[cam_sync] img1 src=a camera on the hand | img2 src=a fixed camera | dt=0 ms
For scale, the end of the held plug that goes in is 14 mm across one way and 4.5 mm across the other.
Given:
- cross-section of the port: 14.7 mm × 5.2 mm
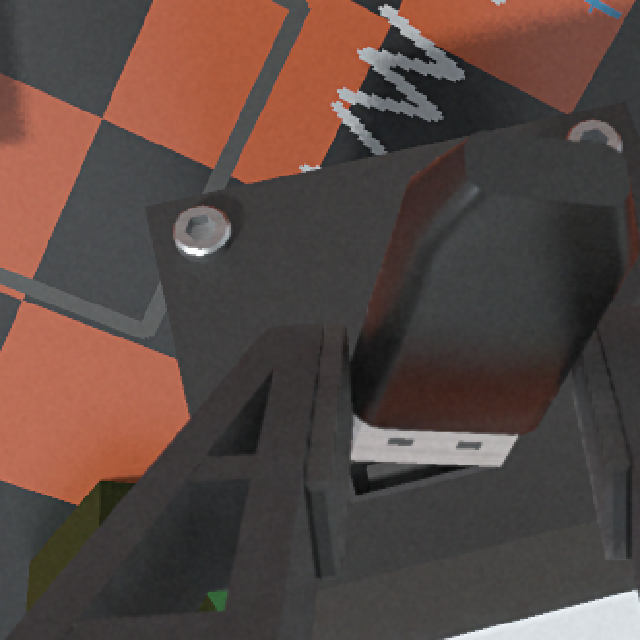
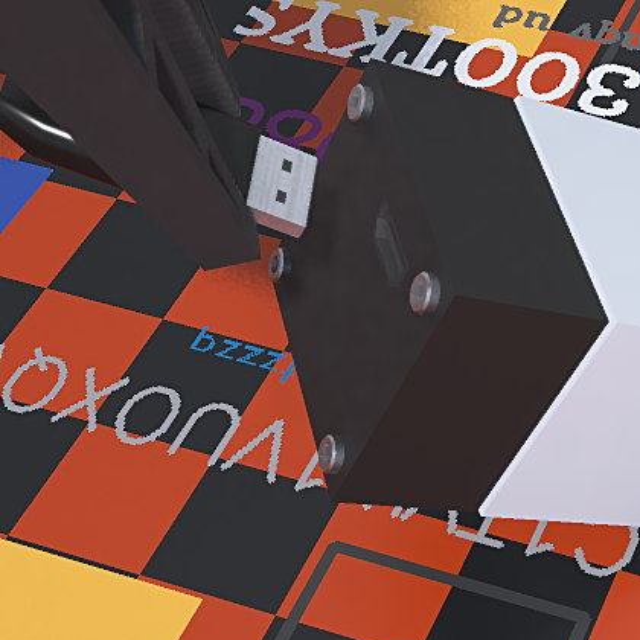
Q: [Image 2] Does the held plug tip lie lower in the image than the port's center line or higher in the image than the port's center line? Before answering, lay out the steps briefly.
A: Tip at (307, 201), port at (389, 247)
Gap along the axis ≈ 15.4 mm
Pushed straight in, it lands at (403, 221)
Its miss has a component of 28.0 px up in the image
Scale that way ≈ 6.5 px/mm
Offset = 28.0 / 6.5 = 4.3 mm
=> Higher
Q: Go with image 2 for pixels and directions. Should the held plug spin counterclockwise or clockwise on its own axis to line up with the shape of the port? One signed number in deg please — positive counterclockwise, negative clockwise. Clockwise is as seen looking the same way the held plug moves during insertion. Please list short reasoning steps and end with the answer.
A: Across its tip, its midline runs from (301, 237) to (313, 167)
Matched to the port, that would run from (304, 230) to (309, 173)
So it's rolled about 11° clockwise
=> 11
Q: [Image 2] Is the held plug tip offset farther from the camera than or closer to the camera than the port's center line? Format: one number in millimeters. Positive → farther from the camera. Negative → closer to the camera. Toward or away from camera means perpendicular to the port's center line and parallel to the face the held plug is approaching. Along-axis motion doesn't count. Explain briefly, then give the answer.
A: Image 2: tip at (307, 201), port at (389, 247)
Image 1: tip at (423, 442), port at (420, 455)
Let g be the gap along the axis, d the offset away from image 2's camera, and s the offset downward in image 2
s ≈ -4.3 mm
In image 2 it looks 12.5 mm out along the axis: 0.91 g + 0.42 d = 12.5
In image 1 it looks 0.5 mm across the axis (right is positive): 0.7 d - 0.71 s = 0.5
Solving: g = 15.4 mm, d = -3.6 mm
=> -3.6
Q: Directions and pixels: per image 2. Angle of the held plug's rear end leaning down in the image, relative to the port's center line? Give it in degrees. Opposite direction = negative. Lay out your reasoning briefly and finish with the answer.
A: Tip at (307, 201)
30 mm back along its center line: (93, 119)
If it were straight, that would be at (91, 157)
The difference has a component of 39.0 px up in the image
At about 7.48 px/mm, that's 39.0 / 7.48 = 5.2 mm
Its rear end leans asin(5.2 / 30) = 10° that way, so its tip points down in the image
=> -10
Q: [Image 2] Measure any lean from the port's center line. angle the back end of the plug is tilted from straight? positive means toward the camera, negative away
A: -11°
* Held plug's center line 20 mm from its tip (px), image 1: (474, 331)
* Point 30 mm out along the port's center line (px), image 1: (400, 310)
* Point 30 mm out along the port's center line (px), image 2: (194, 209)
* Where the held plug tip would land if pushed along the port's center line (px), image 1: (432, 505)
